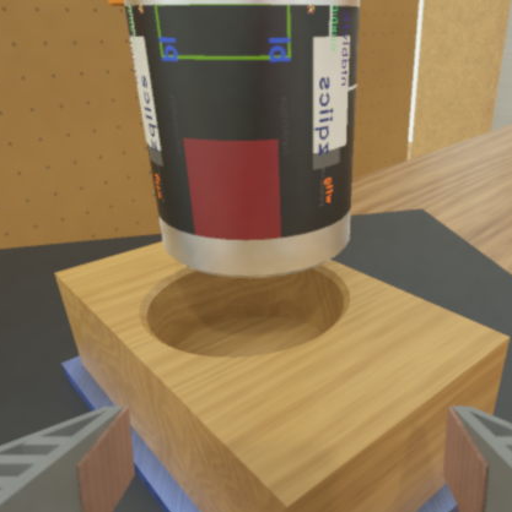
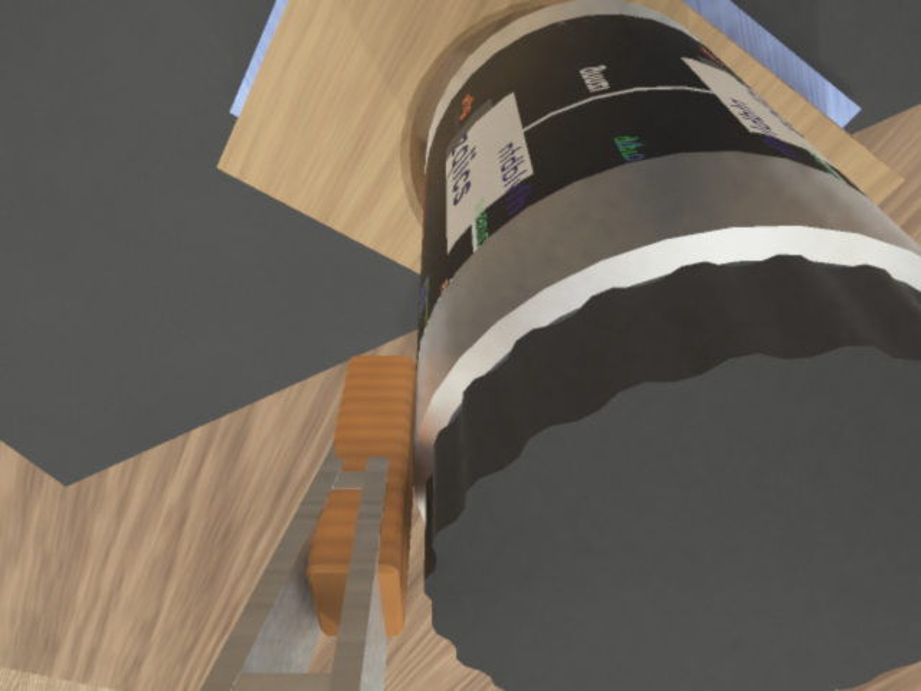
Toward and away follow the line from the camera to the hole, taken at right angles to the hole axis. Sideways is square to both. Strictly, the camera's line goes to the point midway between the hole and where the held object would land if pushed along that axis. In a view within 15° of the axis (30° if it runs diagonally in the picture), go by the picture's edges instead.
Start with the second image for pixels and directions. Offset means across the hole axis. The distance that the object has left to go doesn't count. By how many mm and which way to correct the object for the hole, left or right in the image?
5.2 mm left

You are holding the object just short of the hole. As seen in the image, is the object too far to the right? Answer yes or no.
Yes

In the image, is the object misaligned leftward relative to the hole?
No

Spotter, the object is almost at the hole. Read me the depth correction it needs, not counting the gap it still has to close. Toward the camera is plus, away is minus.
-6.9 mm

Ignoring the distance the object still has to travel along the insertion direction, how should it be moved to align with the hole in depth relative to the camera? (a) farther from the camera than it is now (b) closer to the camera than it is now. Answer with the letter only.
a
